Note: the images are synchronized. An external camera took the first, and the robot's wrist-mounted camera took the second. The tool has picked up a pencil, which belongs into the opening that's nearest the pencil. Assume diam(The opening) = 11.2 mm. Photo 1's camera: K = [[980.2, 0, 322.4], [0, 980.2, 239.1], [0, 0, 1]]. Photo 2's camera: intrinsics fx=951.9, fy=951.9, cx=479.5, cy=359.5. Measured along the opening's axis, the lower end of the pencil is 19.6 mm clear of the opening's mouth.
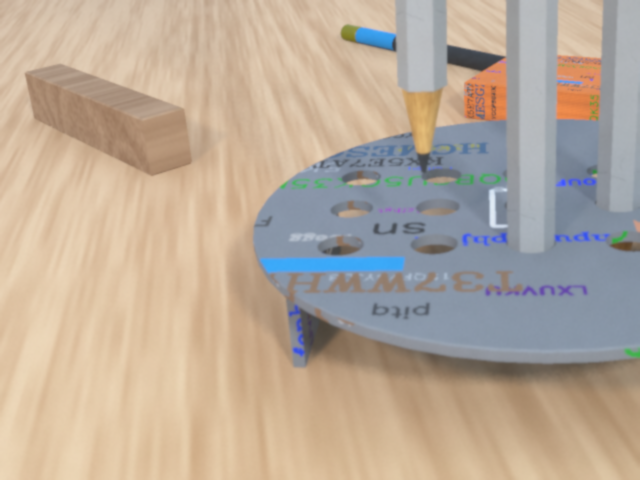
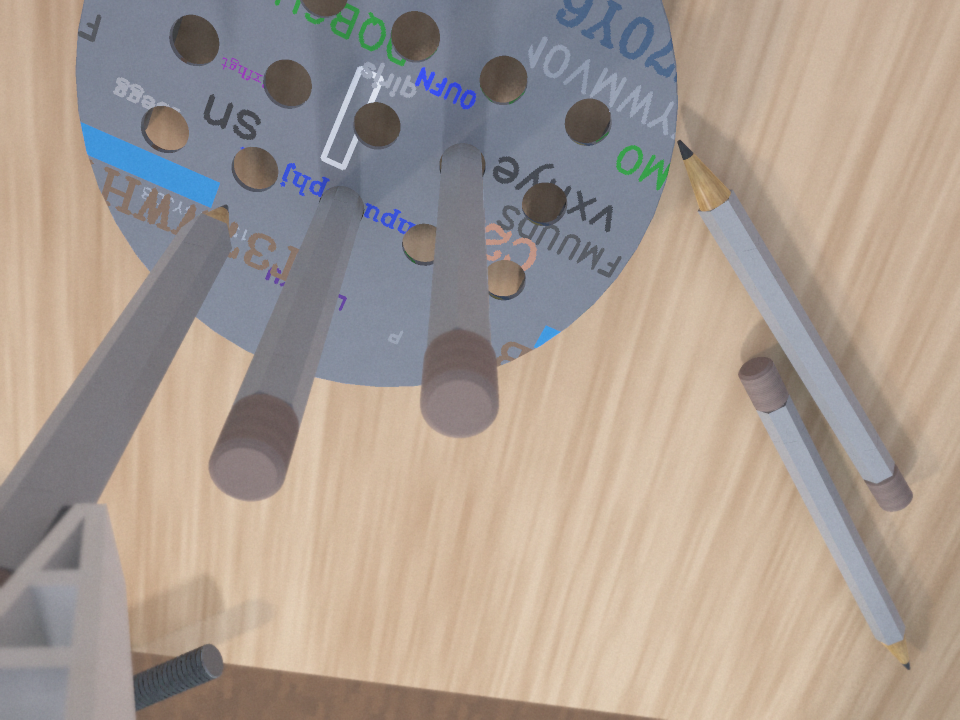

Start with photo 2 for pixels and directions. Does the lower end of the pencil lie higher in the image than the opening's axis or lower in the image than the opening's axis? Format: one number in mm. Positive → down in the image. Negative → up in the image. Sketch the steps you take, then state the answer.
Leading end at (225, 206), opening at (254, 169)
Gap along the axis ≈ 19.6 mm
Pushed straight in, it lands at (244, 180)
Its miss has a component of 11.0 px down in the image
Scale that way ≈ 4.09 px/mm
Offset = 11.0 / 4.09 = 2.7 mm
Answer: 2.7
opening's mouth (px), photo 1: (434, 244)
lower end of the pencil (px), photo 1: (423, 171)
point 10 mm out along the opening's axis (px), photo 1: (432, 204)
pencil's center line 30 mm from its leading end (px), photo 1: (421, 38)
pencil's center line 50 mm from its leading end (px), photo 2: (170, 298)
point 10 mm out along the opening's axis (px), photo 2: (246, 182)
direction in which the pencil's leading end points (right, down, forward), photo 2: [-0.04, -0.46, 0.88]
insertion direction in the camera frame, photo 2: [-0.01, -0.46, 0.89]
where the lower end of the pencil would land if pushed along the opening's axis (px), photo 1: (427, 250)
